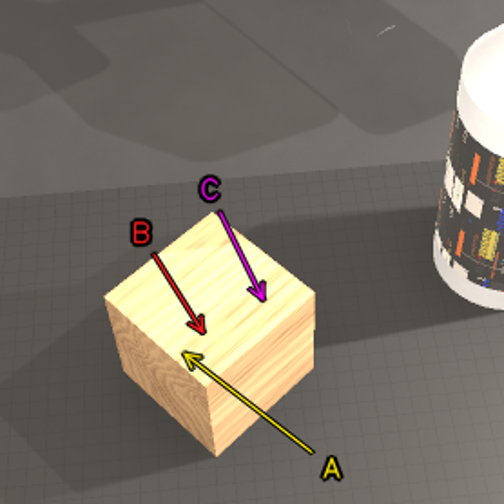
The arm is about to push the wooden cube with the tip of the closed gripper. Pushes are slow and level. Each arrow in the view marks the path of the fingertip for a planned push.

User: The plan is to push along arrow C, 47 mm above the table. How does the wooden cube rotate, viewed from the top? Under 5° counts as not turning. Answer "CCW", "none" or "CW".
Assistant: CW
